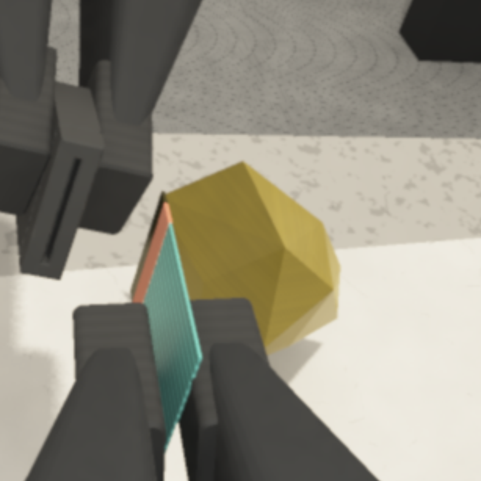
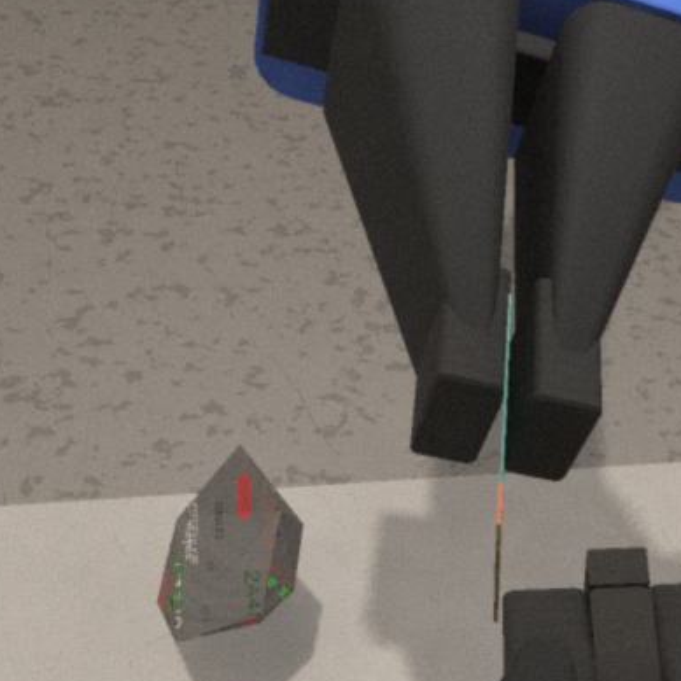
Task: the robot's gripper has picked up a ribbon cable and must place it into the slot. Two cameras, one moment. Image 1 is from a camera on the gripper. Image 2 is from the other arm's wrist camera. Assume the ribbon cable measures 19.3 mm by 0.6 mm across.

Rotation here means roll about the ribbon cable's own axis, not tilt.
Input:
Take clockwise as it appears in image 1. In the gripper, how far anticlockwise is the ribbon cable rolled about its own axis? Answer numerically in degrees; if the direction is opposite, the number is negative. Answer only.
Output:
-15
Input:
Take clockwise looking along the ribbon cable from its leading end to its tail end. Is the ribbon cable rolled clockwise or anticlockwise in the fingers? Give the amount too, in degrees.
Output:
Anticlockwise, 15 degrees
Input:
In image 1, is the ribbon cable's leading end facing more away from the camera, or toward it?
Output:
Away
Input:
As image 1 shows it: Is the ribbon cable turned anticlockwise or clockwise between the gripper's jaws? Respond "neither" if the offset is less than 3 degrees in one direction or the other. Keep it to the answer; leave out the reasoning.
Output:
Clockwise
